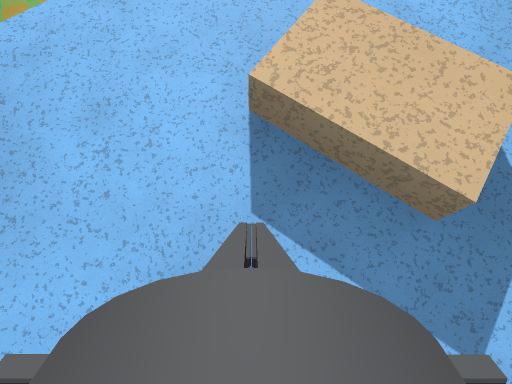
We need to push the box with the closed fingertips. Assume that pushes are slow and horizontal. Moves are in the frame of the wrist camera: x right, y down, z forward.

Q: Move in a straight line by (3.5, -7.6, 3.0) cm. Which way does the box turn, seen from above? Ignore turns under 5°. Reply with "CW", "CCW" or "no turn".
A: CW
